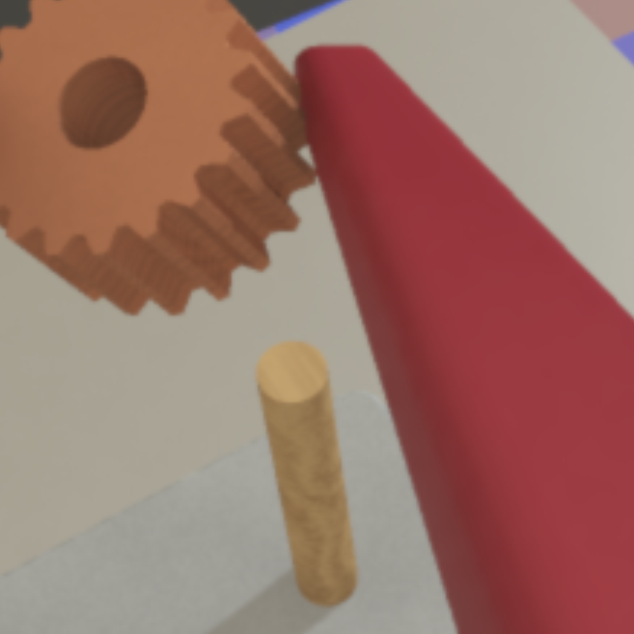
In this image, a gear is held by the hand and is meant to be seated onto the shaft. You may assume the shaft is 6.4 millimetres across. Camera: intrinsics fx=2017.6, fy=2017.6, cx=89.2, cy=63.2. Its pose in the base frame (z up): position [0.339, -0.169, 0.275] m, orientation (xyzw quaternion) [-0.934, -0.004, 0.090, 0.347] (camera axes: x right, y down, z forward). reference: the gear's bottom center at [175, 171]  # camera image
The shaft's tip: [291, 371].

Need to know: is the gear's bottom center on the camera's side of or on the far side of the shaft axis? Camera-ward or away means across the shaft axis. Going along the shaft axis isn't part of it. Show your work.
Bottom at [175, 171], shaft at [291, 371]
Gap along the axis ≈ 41.1 mm
Pushed straight on, it lands at [239, 462]
Its miss has a component of 79.6 px towards the camera
Scale that way ≈ 9.93 px/mm
Offset = 79.6 / 9.93 = 8.0 mm
=> Camera's side
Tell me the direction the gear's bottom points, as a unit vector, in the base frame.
[0.29, 0.21, -0.93]
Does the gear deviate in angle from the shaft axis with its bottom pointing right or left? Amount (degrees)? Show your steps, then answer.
Bottom at [175, 171]
10 mm back along its center line: [113, 114]
If it were straight, that would be at [155, 81]
The difference has a component of 47.3 px left
At about 14.84 px/mm, that's 47.3 / 14.84 = 3.2 mm
Its back end leans asin(3.2 / 10) = 19° that way, so its bottom points right
=> Right, 19°
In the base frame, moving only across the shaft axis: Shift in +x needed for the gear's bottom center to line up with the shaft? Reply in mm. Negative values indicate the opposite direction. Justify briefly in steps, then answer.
Move right ≈ 6.0 mm, along [0.98, 0.18, 0.00]
Move away from the camera ≈ 8.0 mm, along [-0.18, 0.98, 0.00]
x: 6.0 × 0.98 + 8.0 × -0.18 = 4.4 mm
=> 4.4
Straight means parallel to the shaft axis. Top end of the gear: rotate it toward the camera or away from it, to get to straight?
Away
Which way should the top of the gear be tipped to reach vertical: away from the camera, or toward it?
away
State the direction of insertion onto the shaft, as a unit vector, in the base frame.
[0.00, 0.00, -1.00]
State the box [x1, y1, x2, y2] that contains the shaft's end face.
[256, 340, 327, 402]
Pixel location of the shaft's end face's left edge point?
[256, 377]
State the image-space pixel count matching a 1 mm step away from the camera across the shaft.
9.6
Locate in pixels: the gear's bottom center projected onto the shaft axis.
[240, 72]
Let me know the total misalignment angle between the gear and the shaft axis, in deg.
21°
